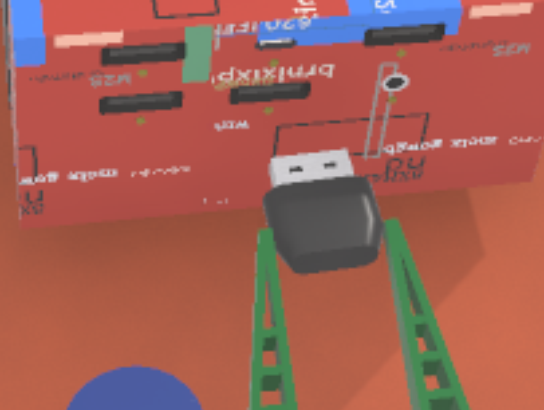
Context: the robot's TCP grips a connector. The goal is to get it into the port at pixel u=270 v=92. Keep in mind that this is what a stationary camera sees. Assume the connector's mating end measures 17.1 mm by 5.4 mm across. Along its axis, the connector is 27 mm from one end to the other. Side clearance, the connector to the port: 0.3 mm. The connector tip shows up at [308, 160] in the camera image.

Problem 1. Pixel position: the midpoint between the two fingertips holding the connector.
[327, 228]
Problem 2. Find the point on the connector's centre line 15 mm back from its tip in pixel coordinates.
[322, 213]
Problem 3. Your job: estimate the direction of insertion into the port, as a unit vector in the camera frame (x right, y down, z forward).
[-0.20, -0.71, 0.67]
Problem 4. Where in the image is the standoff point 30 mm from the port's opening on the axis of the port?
[292, 206]
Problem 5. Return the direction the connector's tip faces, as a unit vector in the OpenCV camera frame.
[-0.23, -0.65, 0.73]
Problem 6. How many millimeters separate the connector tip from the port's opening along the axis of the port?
10.3 mm
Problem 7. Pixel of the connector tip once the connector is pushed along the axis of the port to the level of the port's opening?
[300, 123]
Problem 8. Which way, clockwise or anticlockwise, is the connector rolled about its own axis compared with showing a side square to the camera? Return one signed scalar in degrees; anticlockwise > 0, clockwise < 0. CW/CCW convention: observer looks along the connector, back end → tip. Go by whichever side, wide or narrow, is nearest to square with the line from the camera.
-13
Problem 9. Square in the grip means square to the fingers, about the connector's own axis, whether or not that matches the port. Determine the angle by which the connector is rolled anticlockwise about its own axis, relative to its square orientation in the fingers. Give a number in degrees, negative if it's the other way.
0
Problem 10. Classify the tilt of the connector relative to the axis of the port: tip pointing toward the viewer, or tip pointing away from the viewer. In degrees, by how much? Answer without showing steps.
away, 5°
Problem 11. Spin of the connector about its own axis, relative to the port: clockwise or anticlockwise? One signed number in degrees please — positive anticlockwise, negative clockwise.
1
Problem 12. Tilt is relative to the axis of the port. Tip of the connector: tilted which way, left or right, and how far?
3° to the left
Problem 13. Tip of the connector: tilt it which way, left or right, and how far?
3° to the right
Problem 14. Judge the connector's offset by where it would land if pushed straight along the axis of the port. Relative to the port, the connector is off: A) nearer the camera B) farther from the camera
B
